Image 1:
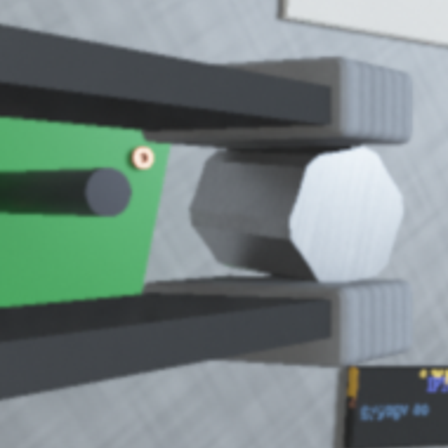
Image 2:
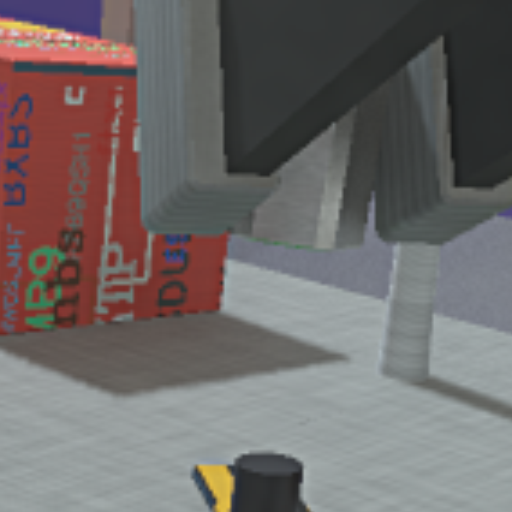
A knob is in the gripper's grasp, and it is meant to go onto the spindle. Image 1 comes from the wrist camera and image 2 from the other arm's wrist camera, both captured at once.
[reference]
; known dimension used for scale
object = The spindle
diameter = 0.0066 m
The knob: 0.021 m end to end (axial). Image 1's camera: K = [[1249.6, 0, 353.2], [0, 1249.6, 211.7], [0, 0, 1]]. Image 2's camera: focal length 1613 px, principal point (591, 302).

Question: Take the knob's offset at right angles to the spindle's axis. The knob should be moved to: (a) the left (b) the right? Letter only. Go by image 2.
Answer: b
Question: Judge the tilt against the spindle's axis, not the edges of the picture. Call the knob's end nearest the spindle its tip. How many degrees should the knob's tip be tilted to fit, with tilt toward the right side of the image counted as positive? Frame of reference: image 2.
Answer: 3°
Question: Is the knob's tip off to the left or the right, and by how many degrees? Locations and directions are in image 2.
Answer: The left, 3°
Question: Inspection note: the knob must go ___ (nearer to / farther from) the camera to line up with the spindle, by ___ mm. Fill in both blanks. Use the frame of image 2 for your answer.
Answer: Nearer to, 7 mm
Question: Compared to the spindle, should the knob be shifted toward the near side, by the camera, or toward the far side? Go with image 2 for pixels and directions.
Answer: Toward the near side, 7 mm.
